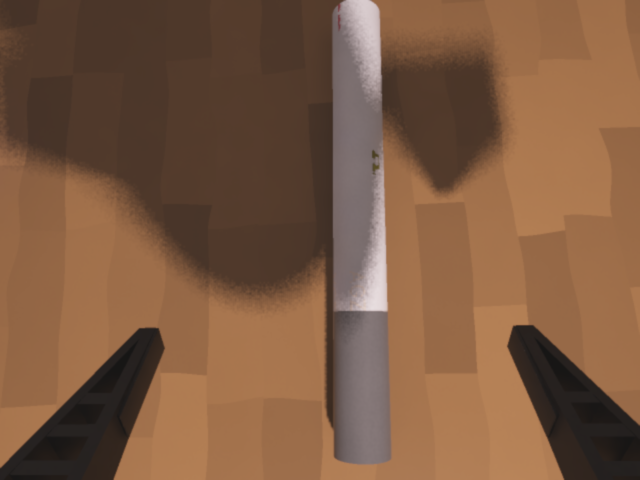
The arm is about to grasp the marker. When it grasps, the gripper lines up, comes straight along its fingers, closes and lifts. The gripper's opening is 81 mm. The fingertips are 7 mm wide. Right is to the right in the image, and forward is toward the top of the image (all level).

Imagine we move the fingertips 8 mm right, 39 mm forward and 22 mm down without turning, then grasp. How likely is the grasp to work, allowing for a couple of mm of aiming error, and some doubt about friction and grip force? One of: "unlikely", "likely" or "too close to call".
unlikely
